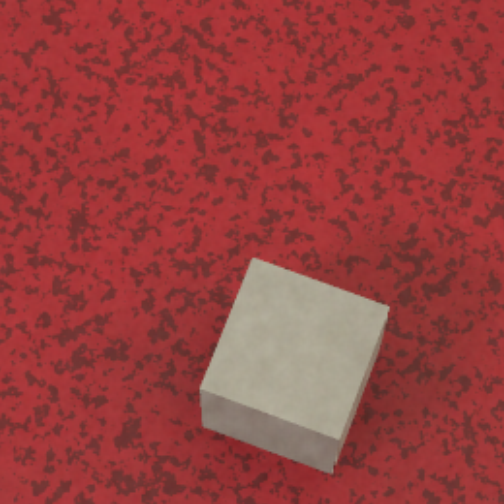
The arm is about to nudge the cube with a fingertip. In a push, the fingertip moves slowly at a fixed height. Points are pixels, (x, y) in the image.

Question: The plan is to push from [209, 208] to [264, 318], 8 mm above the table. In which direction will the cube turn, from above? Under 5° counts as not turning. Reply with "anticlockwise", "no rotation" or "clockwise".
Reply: no rotation
